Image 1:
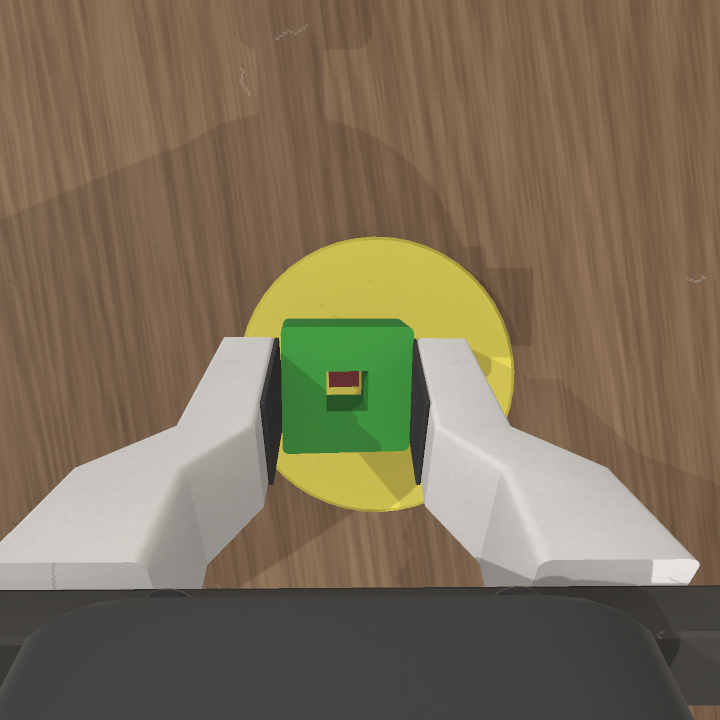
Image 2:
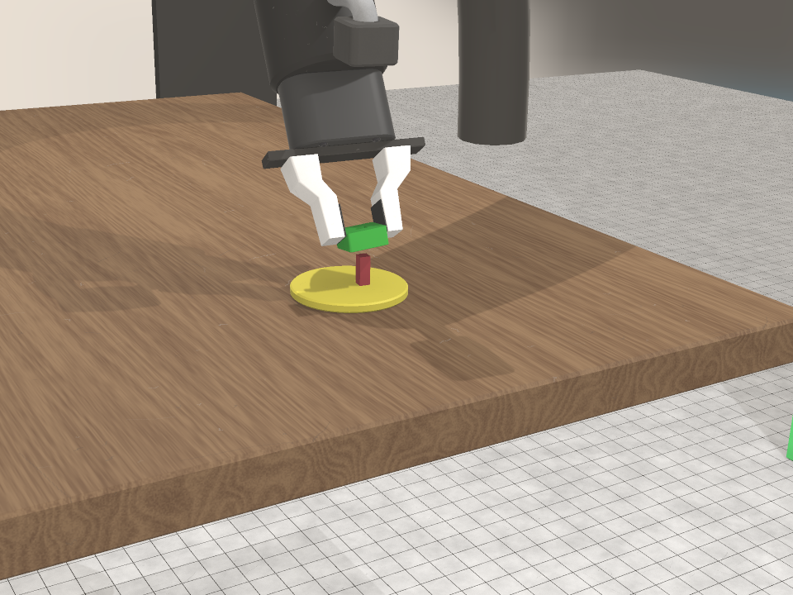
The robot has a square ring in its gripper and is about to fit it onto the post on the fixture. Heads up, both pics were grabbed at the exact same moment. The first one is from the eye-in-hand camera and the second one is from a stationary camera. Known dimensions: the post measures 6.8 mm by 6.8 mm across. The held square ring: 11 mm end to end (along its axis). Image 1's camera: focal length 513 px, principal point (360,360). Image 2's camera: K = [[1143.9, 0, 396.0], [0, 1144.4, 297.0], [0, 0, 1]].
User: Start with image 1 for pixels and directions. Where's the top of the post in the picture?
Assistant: (343,371)

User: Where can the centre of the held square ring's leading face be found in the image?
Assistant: (342,376)

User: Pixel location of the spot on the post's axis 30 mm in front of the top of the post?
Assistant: (338,383)

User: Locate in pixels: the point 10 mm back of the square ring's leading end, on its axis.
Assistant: (346,389)

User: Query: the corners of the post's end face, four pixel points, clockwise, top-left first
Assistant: (328,357), (358,356), (359,386), (329,387)

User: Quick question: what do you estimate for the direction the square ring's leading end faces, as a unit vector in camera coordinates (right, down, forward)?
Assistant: [-0.11, -0.22, 0.97]

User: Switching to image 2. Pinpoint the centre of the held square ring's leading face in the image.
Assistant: (362,246)

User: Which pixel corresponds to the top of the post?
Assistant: (363,255)

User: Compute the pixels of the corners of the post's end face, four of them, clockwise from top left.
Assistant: (355,254), (366,253), (370,256), (360,257)

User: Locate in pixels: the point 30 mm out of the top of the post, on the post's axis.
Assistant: (363,207)

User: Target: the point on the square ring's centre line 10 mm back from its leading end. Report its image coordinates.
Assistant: (360,230)

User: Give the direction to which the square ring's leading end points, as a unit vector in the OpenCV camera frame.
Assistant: [0.15, 0.96, 0.22]

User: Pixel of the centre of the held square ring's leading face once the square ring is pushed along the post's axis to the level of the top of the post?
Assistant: (362,254)

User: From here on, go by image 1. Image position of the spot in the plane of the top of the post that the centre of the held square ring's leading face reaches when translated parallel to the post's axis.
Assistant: (343,374)

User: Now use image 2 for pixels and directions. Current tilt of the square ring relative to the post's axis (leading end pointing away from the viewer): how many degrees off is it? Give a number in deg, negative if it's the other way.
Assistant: -7

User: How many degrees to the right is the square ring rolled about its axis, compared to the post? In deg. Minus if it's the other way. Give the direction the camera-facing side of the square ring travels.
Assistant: -2

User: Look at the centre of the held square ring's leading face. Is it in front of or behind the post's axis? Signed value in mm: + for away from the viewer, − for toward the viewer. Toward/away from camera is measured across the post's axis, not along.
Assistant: 0.6

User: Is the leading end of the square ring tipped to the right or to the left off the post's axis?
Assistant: right

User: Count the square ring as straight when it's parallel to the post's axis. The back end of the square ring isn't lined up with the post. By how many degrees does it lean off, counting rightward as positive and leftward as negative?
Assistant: -10°

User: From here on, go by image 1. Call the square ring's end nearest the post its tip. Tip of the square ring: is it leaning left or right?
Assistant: Left.

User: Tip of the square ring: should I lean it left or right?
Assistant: Right.
